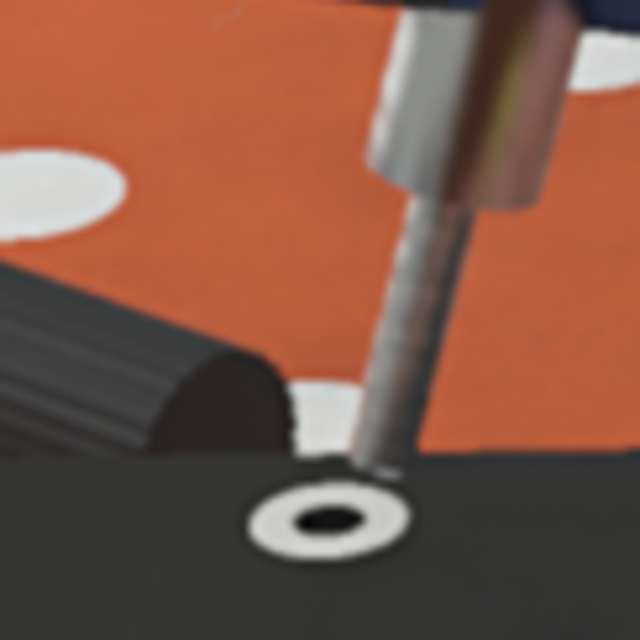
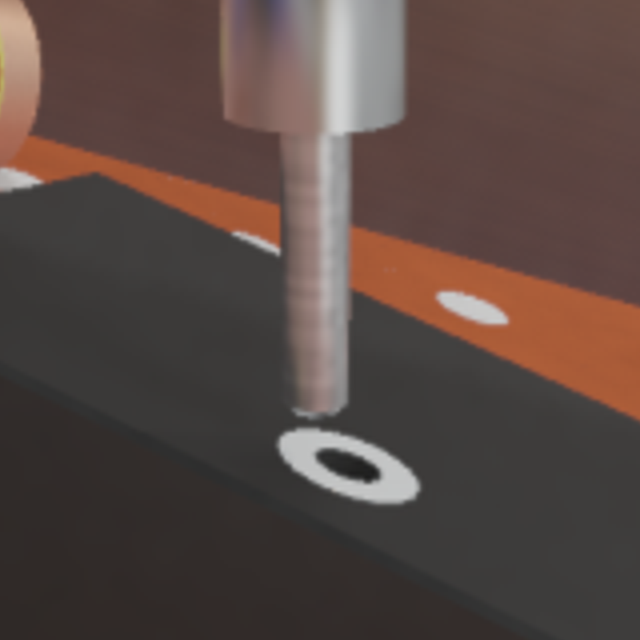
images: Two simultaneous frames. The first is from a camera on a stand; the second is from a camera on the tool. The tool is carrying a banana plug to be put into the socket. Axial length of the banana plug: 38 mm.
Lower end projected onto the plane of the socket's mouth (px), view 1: (380, 512)

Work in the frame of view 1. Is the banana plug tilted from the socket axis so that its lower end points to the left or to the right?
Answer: Left

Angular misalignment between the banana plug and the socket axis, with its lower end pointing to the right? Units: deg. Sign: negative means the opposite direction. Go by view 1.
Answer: -17.4
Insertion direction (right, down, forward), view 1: [0.04, 0.94, 0.34]
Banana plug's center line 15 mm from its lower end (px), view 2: (314, 164)

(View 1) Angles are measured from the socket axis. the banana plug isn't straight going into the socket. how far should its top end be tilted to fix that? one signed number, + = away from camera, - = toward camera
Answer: -5.6°

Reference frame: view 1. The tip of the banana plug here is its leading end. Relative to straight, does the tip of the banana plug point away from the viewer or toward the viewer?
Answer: toward
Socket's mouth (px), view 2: (348, 465)
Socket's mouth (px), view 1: (329, 521)
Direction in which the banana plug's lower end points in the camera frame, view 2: [0.00, 0.92, 0.40]
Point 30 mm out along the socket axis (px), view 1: (296, 42)

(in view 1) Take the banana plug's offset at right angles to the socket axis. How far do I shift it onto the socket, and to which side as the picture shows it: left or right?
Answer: 3.0 mm to the left

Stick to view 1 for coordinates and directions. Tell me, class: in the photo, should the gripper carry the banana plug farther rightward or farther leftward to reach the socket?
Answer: It should carry it farther leftward.
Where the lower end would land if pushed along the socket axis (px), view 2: (300, 450)
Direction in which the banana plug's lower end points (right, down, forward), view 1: [-0.25, 0.94, 0.21]
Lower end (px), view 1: (377, 467)
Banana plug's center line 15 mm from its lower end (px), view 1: (440, 225)
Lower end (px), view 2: (315, 408)
